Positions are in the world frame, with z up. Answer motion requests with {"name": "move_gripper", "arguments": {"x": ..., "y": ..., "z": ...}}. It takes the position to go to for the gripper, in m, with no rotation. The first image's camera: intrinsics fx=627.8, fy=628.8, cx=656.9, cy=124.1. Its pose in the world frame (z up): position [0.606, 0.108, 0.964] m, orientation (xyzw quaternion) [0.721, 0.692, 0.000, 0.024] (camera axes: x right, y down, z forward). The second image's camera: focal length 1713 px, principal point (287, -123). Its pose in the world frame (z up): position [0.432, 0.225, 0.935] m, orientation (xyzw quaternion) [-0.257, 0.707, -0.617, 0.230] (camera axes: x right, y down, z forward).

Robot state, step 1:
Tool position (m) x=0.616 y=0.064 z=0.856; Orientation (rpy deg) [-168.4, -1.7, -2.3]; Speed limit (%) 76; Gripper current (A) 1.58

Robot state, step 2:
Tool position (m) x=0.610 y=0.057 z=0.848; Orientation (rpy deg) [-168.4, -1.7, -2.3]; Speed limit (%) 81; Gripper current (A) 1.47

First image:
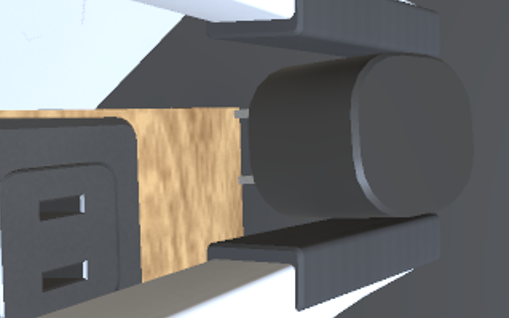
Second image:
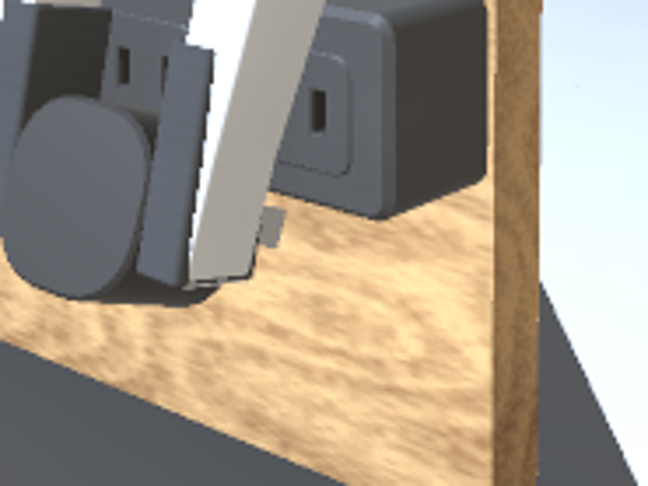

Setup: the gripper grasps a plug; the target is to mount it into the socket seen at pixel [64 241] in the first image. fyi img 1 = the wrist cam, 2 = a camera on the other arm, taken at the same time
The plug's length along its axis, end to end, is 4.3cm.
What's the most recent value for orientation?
[-168.4, -1.7, -2.3]

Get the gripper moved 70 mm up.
{"name": "move_gripper", "arguments": {"x": 0.610, "y": 0.057, "z": 0.918}}
